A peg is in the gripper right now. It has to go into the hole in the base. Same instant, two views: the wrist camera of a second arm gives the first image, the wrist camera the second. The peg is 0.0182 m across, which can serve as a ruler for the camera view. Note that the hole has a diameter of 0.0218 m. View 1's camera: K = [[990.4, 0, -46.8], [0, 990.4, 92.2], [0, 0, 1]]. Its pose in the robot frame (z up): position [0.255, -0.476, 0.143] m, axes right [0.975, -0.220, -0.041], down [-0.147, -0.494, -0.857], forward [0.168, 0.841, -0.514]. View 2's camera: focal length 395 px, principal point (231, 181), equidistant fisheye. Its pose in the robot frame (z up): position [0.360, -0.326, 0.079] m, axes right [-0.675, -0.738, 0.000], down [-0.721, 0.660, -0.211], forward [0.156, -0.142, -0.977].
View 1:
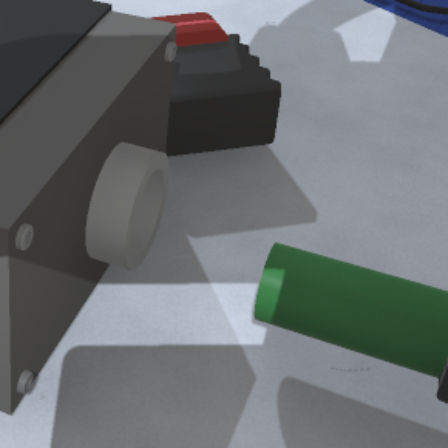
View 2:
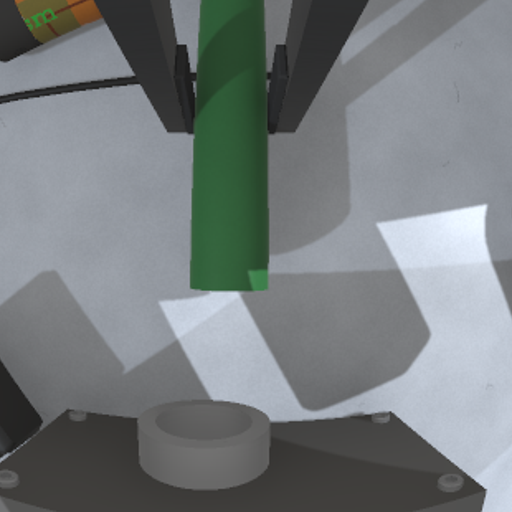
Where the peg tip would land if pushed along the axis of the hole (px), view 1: (138, 241)
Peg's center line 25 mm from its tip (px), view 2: (230, 182)
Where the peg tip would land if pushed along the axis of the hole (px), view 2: (228, 413)
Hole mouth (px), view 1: (148, 211)
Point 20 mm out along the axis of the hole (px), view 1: (229, 235)
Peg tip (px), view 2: (229, 288)

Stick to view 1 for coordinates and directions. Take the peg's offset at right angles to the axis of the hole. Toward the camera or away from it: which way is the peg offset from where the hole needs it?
Toward

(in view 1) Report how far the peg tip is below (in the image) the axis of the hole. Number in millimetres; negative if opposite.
8

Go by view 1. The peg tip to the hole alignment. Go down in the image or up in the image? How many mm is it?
8 mm up
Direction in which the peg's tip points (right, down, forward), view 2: [-0.01, 0.98, -0.20]
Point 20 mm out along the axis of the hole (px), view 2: (203, 337)
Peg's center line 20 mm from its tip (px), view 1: (358, 308)
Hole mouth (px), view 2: (203, 420)
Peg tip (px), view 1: (266, 280)
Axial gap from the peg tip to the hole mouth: 31 mm
